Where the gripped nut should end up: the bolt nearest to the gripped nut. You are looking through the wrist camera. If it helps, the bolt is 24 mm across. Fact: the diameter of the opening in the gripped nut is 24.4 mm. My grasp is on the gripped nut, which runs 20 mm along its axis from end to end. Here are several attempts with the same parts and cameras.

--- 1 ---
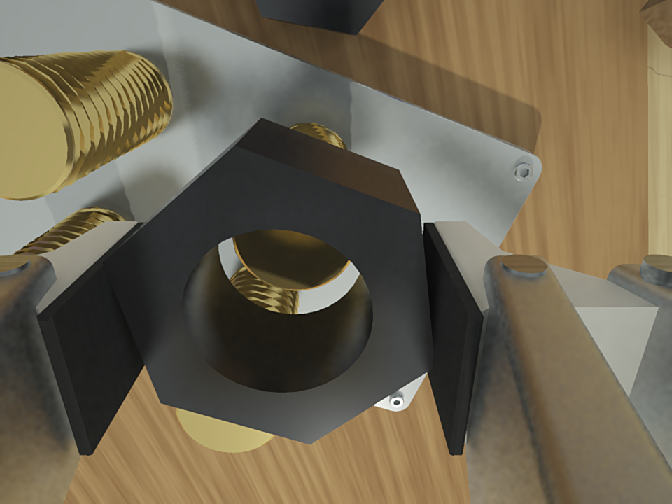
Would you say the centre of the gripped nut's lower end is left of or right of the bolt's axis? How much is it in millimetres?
0.0 mm
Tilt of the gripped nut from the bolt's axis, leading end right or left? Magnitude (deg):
0 degrees
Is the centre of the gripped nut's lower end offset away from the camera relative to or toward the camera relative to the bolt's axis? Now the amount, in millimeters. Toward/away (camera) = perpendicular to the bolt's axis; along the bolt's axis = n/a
0.0 mm
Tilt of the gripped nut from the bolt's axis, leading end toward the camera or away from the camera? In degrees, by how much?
0 degrees
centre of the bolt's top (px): (294, 236)
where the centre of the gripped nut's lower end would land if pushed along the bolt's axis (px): (294, 236)

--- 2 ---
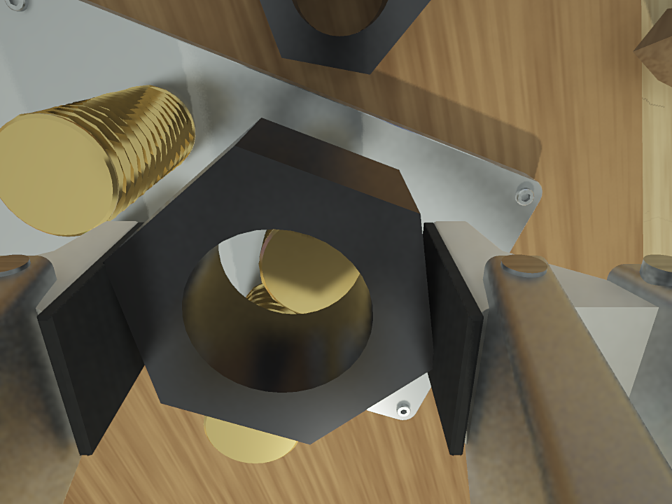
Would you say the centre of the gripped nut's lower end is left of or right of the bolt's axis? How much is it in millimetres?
left, 4.9 mm
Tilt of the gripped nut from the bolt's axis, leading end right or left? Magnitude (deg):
0 degrees
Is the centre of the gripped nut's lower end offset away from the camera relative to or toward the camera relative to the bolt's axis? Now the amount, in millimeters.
toward, 8.2 mm
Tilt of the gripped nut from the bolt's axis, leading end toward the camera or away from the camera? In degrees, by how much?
0 degrees
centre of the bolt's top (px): (317, 268)
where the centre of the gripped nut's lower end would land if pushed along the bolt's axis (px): (296, 226)
